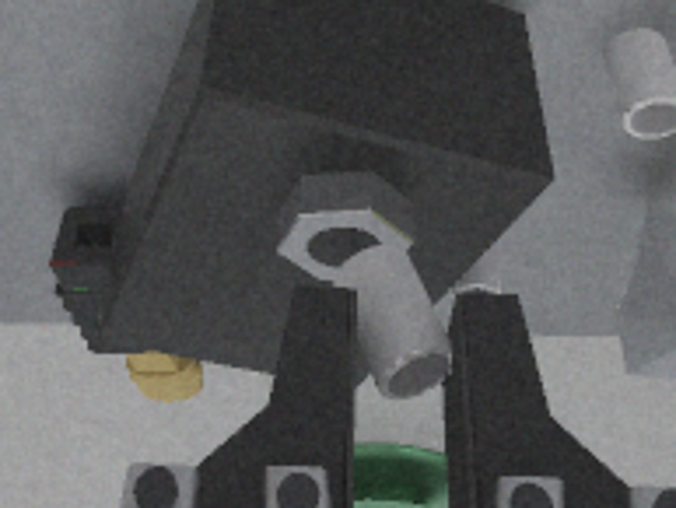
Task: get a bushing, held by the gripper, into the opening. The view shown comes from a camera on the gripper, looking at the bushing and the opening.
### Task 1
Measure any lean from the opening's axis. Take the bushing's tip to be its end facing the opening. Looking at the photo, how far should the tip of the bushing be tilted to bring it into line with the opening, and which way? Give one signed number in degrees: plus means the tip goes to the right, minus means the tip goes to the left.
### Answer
21°
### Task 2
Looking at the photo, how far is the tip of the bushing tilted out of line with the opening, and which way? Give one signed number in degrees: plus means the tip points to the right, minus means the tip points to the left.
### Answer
-21°
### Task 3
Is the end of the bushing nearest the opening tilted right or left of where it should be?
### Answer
left
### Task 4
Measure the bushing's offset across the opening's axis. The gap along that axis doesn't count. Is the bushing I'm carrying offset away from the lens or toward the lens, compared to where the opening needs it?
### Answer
It's offset toward the lens.
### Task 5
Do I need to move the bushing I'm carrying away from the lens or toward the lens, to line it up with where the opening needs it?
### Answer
I need to move it away from the lens.
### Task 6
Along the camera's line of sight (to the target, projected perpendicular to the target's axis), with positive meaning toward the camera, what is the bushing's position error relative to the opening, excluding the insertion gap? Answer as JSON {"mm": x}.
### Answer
{"mm": 4.5}
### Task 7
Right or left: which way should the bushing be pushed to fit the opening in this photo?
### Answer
It should be pushed to the left.
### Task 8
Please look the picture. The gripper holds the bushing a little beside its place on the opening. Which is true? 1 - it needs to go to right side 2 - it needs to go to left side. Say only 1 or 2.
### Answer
2
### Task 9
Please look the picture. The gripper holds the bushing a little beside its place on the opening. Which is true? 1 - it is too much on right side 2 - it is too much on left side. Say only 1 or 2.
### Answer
1
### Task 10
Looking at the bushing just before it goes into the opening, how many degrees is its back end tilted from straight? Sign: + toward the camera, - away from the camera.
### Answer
+5°
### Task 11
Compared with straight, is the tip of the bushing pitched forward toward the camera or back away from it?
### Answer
The tip is pitched back away from the camera.
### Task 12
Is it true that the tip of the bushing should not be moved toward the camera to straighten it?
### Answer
No
